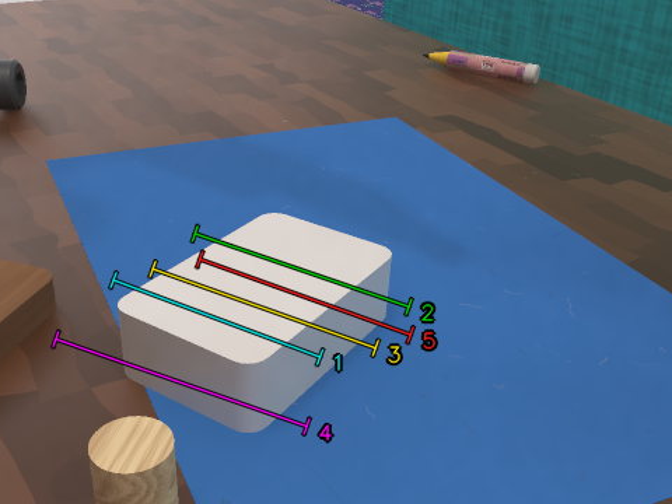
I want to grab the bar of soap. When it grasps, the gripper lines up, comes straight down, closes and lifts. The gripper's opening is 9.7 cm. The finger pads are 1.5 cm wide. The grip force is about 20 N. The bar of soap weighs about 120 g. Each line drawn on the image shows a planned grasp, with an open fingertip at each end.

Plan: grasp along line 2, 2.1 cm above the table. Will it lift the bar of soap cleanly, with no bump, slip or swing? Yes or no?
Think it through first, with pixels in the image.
Open fingertips: (195, 233) and (408, 306)
Way in: clear.
The fingers overlap it by 0.7 cm from their tips.
Width at the pads: 5.9 cm
Once gripped, the pads press on it head-on.
Weight: about 120 g
Center of mass: (263, 308), 2.2 cm horizontally from the middle of where it's gripped
The pads can hold that.
Answer: Yes
